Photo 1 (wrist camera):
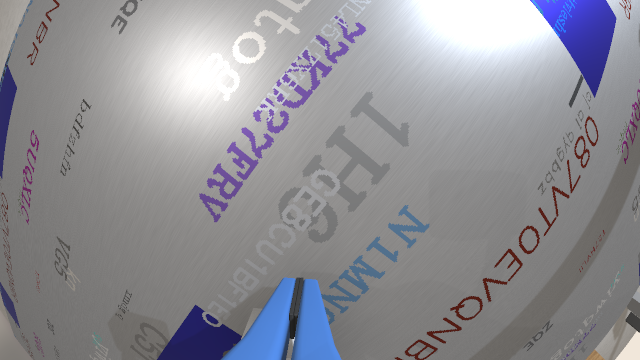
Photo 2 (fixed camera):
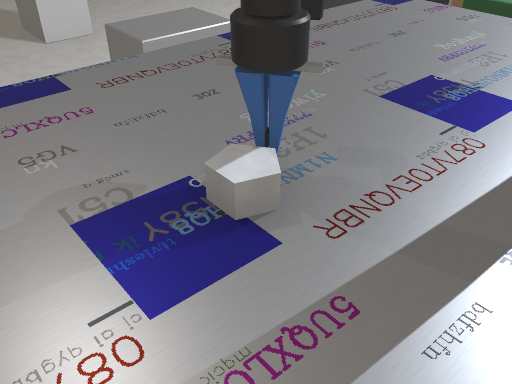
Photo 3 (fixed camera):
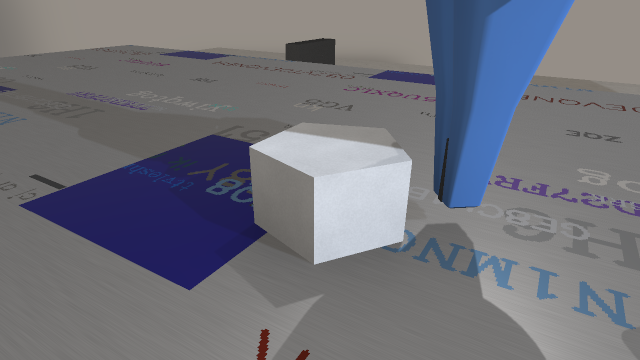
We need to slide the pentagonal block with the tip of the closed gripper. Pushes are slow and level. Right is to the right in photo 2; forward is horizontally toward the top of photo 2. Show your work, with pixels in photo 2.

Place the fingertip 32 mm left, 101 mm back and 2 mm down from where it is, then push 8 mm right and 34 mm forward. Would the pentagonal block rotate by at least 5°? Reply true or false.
Center of mass: (245, 179)
Path: (229, 224) to (240, 198)
The line of the push goes through the center of mass.
That leaves almost no lever to turn it.
Answer: false
